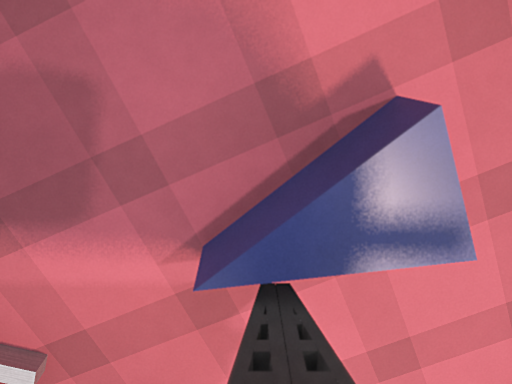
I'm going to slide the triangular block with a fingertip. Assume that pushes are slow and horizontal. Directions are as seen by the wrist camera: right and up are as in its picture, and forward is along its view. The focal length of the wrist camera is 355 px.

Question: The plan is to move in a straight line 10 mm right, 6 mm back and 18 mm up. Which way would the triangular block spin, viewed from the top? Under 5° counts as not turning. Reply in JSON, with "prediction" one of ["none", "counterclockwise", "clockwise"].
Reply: {"prediction": "clockwise"}
